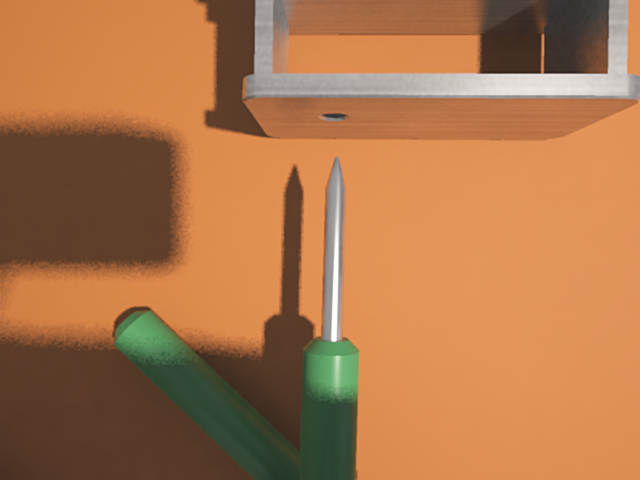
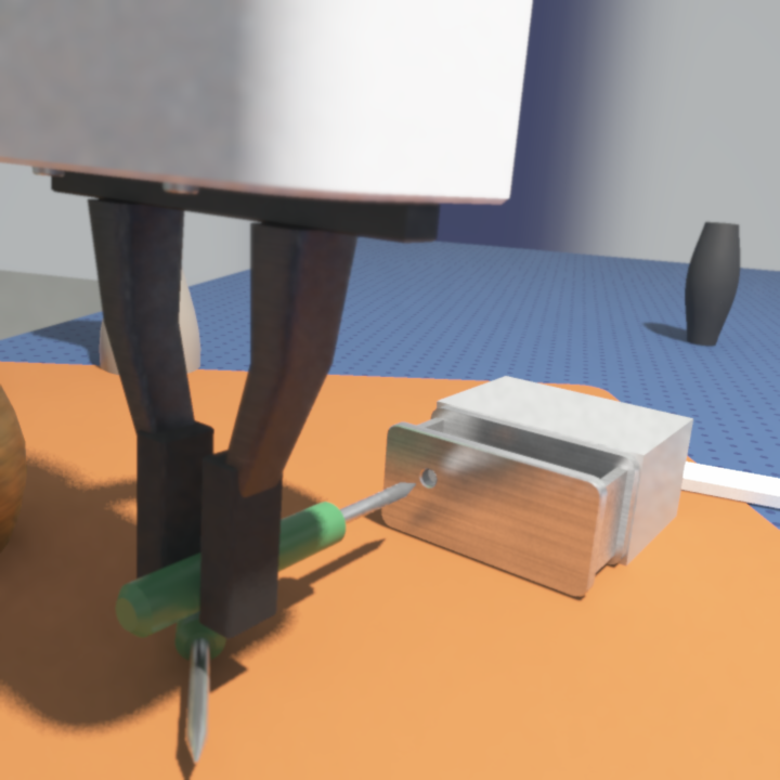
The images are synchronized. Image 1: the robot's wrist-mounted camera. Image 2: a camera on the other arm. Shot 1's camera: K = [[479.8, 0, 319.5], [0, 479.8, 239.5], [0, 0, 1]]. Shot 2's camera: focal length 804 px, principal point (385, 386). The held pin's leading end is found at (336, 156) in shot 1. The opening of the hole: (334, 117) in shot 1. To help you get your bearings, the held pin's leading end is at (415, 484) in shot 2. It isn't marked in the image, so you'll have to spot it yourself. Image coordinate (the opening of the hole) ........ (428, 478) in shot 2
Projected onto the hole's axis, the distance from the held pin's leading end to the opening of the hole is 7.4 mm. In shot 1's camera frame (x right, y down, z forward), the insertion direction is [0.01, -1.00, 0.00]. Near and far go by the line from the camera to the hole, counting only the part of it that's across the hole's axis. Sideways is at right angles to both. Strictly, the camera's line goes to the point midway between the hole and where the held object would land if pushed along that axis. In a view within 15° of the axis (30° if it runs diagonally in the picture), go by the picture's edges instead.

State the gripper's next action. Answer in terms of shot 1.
Shift the held pin 0.5 mm left and 0.5 mm farther from the camera. Then guide it straight in.
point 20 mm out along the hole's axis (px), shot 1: (333, 224)
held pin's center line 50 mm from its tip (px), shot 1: (329, 427)
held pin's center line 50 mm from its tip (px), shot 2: (287, 541)
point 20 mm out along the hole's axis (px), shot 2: (386, 498)
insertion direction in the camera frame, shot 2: [0.59, -0.18, 0.79]
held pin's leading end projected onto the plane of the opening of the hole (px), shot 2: (429, 476)
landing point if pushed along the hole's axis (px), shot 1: (337, 116)
